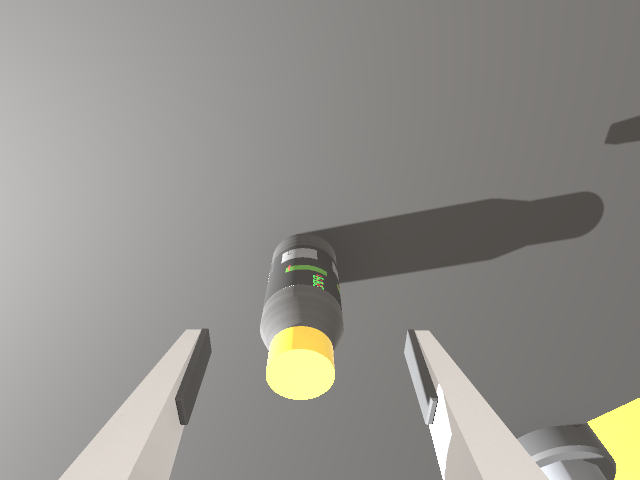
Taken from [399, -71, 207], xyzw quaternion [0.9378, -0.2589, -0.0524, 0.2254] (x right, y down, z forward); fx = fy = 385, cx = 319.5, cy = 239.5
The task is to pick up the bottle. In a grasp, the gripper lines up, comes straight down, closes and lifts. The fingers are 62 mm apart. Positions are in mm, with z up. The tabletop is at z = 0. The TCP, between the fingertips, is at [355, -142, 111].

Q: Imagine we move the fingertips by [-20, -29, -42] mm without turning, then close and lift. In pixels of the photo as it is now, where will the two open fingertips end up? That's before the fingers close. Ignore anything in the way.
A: [236, 337] and [372, 338]

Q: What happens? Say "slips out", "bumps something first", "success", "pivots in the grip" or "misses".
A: success

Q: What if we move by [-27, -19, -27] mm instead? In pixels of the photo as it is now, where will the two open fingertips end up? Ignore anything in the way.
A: [203, 352] and [352, 352]

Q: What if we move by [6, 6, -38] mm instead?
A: [235, 258] and [392, 260]
